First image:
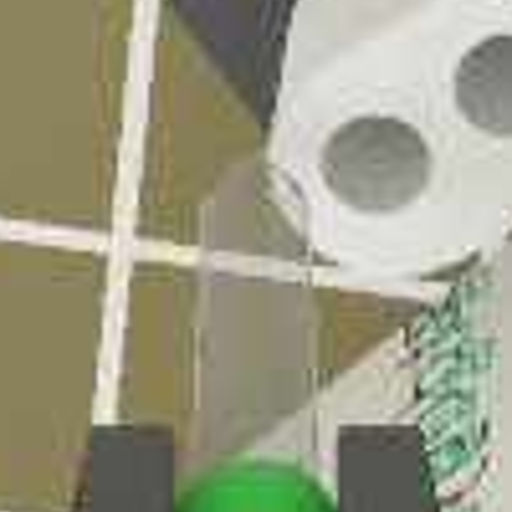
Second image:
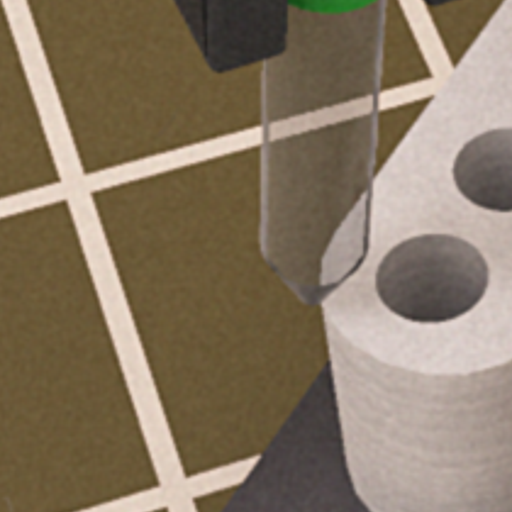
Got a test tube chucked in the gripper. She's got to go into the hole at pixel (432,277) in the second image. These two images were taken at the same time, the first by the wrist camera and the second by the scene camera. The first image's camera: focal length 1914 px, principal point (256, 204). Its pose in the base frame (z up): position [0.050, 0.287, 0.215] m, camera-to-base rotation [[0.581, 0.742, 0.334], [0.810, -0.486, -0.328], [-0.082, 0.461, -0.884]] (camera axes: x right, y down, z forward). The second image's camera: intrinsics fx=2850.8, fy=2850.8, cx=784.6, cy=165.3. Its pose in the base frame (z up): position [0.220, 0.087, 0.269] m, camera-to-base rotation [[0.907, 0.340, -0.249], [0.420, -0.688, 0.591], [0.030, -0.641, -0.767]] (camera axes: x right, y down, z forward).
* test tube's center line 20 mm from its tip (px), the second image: (317, 177)
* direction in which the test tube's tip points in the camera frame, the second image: [-0.16, 0.59, 0.79]
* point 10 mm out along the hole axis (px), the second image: (425, 216)
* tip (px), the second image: (312, 294)
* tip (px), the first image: (255, 160)
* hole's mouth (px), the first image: (376, 165)
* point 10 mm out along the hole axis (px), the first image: (373, 210)
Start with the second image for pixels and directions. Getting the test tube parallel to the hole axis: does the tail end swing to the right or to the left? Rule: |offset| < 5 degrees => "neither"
left
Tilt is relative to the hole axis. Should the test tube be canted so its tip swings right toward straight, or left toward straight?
Right
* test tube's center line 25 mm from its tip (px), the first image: (255, 310)
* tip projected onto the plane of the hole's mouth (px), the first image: (258, 147)
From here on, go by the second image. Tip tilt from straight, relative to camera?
5° away from the camera.
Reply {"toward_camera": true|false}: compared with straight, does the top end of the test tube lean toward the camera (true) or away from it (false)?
{"toward_camera": true}
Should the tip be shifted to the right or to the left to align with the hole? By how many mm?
12.0 mm right
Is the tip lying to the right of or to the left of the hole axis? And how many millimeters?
12.0 mm left
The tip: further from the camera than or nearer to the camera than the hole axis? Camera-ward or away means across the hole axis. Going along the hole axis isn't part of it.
nearer
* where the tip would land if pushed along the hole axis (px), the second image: (315, 312)
